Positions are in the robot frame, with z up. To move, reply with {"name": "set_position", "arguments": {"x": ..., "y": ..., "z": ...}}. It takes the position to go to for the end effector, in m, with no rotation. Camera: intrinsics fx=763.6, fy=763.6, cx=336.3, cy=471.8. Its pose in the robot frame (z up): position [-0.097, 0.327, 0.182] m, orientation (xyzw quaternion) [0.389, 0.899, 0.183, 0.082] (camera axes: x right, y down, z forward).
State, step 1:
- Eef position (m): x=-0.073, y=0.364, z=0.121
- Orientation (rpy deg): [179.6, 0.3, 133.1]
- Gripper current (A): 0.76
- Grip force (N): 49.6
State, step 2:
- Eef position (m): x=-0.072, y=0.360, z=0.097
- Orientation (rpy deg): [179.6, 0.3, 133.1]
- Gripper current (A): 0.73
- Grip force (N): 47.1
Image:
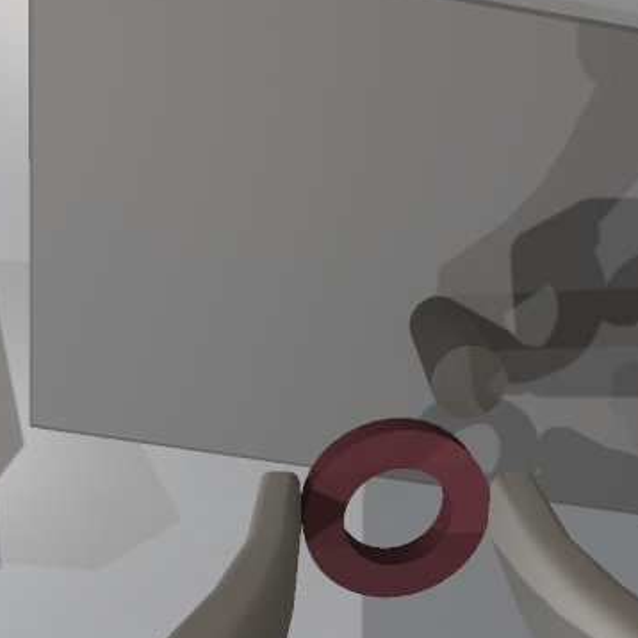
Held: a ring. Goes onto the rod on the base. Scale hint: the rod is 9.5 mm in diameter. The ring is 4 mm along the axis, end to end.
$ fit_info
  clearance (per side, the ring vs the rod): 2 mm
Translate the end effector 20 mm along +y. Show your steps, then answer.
Now at x=-0.072, y=0.360, z=0.097
Move by x=0.000, y=0.020, z=0.000
x: -0.072 + 0.000 = -0.072
y: 0.360 + 0.020 = 0.380
z: 0.097 + 0.000 = 0.097
Answer: {"name": "set_position", "arguments": {"x": -0.072, "y": 0.380, "z": 0.097}}

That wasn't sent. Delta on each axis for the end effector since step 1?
x=0.001, y=-0.004, z=-0.024

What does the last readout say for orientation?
[179.6, 0.3, 133.1]
